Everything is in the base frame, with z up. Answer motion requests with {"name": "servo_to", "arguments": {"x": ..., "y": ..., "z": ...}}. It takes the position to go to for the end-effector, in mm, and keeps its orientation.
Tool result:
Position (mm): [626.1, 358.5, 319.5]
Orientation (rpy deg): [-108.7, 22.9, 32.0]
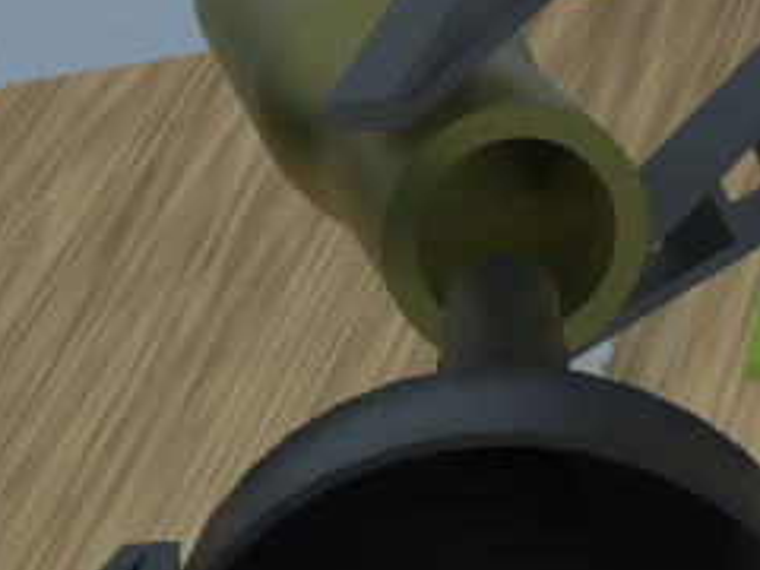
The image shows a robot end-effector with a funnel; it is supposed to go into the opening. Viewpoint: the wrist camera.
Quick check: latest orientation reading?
[-108.7, 22.9, 32.0]
